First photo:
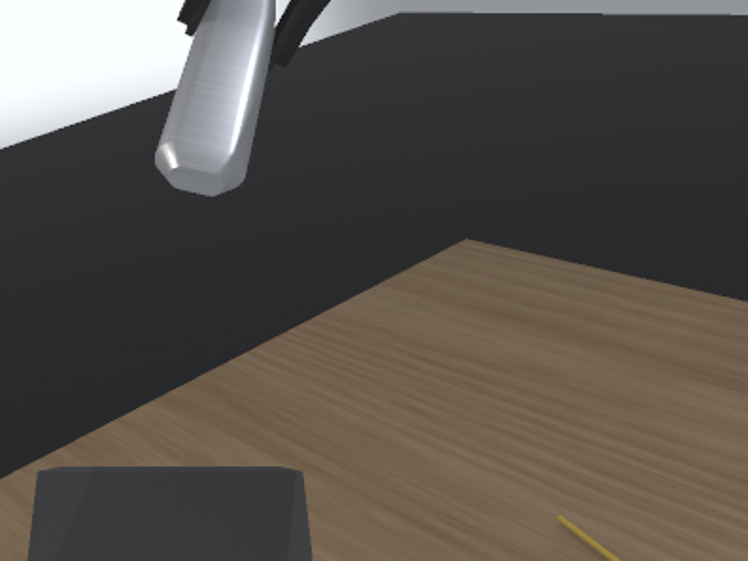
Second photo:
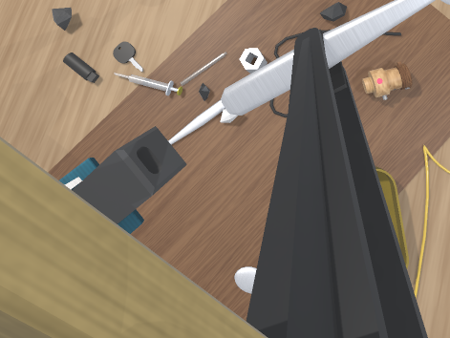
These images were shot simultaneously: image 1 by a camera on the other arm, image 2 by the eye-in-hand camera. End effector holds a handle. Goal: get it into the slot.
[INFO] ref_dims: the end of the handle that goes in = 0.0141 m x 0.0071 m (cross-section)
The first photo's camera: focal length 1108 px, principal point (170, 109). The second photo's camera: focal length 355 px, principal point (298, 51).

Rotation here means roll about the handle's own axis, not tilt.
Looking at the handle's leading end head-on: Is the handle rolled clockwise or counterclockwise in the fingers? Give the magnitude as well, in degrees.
14 degrees counterclockwise

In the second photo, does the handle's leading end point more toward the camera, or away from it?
away
